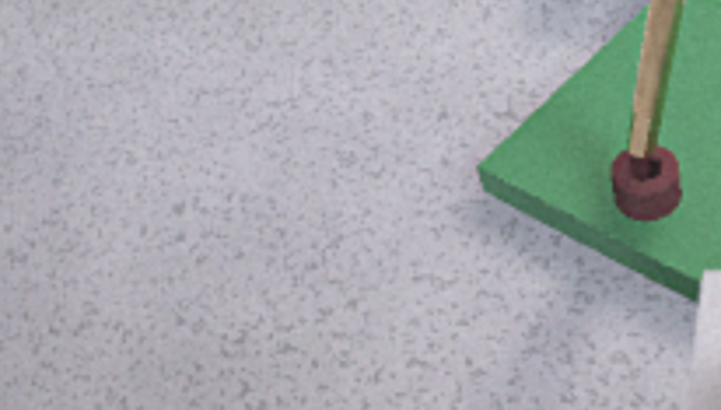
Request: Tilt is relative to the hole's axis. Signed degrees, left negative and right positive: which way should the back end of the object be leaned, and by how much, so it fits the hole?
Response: -12.4°

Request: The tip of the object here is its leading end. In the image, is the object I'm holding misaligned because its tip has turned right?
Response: No

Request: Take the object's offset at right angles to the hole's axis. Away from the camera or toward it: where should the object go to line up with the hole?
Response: Toward it

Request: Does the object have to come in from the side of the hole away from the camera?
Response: Yes
